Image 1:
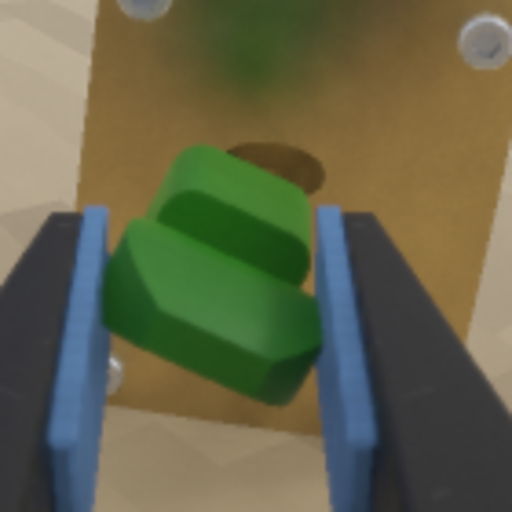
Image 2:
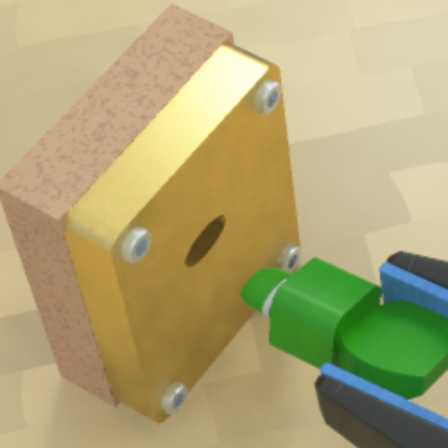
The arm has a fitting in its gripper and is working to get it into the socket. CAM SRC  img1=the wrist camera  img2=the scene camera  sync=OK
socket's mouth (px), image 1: (272, 170)
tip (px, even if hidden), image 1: (229, 191)
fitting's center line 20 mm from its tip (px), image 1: (219, 263)
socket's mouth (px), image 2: (205, 241)
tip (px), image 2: (254, 282)
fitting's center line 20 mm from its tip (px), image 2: (344, 325)
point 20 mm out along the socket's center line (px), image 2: (291, 286)
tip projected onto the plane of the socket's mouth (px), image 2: (188, 247)
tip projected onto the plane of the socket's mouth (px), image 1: (237, 139)
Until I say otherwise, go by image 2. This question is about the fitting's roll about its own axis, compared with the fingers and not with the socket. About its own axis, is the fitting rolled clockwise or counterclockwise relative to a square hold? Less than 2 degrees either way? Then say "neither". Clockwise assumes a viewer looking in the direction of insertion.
clockwise
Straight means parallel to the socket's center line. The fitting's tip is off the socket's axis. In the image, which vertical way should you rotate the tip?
Up
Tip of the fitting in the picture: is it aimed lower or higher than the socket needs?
lower
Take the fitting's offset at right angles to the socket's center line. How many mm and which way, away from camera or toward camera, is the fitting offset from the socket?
5.3 mm toward the camera.
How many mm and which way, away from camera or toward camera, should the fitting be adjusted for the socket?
5.3 mm away from the camera.
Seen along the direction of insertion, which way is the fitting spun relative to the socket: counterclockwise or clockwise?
It's spun clockwise.
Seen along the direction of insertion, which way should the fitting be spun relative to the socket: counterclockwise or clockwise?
It should be spun counterclockwise.
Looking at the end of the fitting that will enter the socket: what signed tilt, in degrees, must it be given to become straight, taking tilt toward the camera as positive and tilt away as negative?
3°
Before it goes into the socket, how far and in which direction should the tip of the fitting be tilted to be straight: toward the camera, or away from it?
3° toward the camera
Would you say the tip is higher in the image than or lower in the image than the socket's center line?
lower
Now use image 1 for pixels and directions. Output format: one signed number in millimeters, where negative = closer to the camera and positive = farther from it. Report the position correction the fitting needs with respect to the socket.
3.6
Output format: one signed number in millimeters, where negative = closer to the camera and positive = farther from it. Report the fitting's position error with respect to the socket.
-3.6
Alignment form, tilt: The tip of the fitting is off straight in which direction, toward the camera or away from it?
The tip is off straight by 4° away from the camera.
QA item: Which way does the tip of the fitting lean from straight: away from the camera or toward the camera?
The tip leans 4° away from the camera.
